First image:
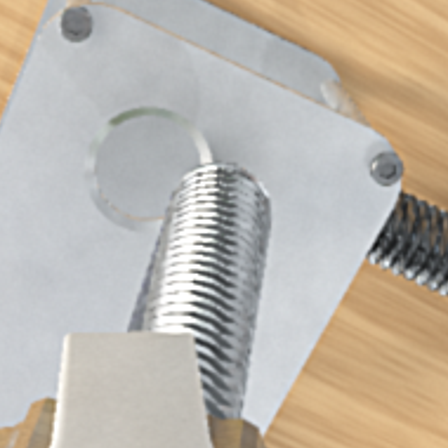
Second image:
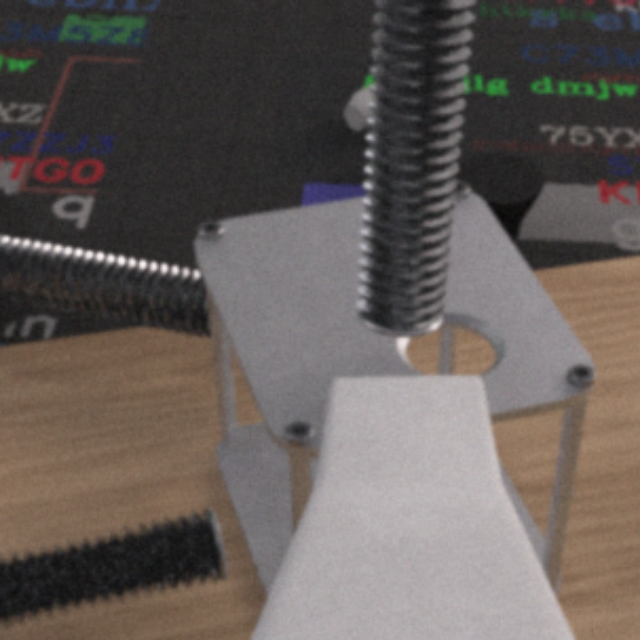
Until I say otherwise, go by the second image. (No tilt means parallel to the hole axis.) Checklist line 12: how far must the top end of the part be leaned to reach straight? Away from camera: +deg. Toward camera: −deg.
-11°

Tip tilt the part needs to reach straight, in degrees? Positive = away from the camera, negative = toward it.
+11°

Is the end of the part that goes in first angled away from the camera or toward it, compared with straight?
toward

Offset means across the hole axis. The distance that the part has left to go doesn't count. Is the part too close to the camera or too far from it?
Too close

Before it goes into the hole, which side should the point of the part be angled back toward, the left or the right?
It should be angled back toward the right.

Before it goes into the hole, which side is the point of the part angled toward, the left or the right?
It's angled toward the left.

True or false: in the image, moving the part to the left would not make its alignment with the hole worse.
False

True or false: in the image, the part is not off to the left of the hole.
False

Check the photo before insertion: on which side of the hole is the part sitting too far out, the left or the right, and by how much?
The left, 12 mm
